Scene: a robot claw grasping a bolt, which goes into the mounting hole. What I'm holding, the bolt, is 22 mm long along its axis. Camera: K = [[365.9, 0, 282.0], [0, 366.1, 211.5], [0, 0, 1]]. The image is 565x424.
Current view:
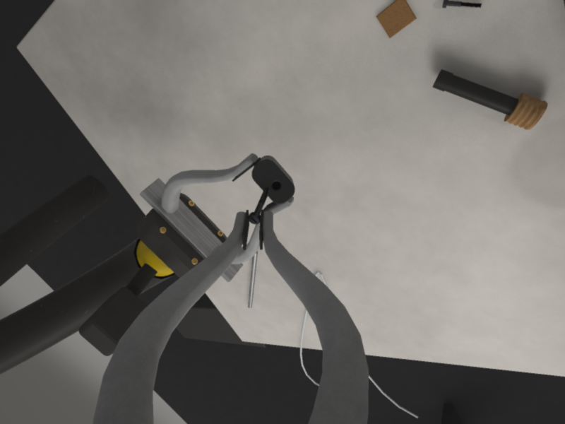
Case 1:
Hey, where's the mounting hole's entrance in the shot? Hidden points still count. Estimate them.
(276, 185)
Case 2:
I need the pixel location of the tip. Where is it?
(267, 189)
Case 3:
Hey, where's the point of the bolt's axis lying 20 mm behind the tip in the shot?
(255, 216)
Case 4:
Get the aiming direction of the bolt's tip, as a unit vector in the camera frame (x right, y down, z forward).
[0.25, -0.67, 0.70]
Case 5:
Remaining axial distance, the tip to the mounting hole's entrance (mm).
Hard to tell from nearly end-on: roughly 0 to 17 mm. A look from the side would help.
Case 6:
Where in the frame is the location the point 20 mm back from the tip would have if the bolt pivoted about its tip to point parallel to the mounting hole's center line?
(266, 197)
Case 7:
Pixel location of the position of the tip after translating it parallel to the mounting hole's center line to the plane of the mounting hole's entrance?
(267, 186)
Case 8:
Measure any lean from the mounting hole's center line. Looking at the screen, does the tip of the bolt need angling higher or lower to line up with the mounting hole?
Lower
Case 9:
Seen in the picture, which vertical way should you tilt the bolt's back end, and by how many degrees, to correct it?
Up, 28°
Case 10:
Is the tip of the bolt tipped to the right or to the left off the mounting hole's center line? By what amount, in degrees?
Right, 15°
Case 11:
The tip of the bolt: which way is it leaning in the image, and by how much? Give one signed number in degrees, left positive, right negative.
-15°
